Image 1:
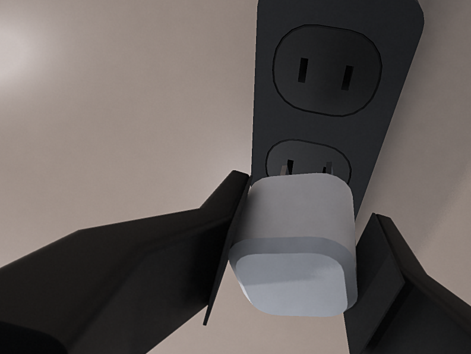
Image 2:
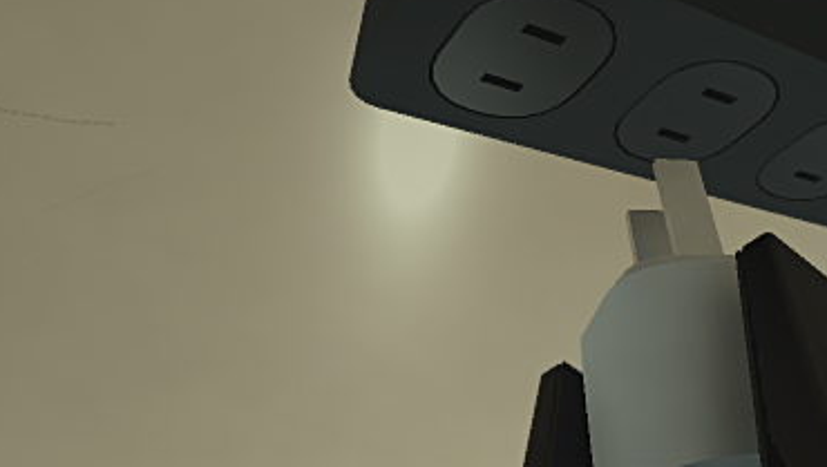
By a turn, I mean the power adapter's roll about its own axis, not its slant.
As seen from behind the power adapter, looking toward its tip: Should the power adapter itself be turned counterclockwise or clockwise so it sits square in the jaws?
Clockwise
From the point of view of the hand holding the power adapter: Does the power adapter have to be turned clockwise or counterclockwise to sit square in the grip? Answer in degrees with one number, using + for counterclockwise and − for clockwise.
-26.9
